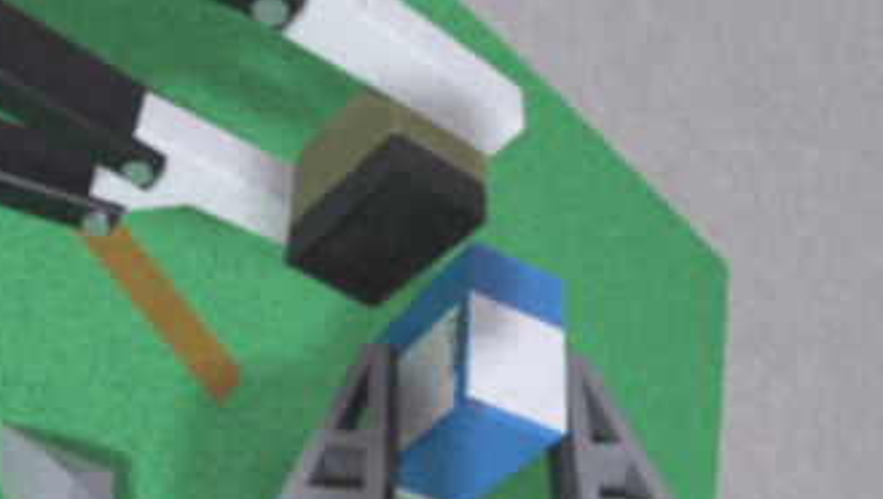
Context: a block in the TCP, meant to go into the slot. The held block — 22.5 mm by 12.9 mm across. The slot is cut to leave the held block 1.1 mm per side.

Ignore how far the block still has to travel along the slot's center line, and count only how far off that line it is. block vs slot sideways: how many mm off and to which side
11 mm, right

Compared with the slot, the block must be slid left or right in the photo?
Left

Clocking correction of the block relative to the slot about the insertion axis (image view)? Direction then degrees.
CW 8 deg

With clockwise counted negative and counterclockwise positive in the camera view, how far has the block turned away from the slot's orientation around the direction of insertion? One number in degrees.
+8°

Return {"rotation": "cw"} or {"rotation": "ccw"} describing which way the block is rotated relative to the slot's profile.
{"rotation": "ccw"}

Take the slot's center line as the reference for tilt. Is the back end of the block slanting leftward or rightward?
It slants leftward.

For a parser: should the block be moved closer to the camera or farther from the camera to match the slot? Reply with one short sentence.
It should be moved farther from the camera.

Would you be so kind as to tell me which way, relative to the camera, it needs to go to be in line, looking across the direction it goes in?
Away from the camera

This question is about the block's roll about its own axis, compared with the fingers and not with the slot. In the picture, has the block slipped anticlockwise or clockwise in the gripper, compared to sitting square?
clockwise

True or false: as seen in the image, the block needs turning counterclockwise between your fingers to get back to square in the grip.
True
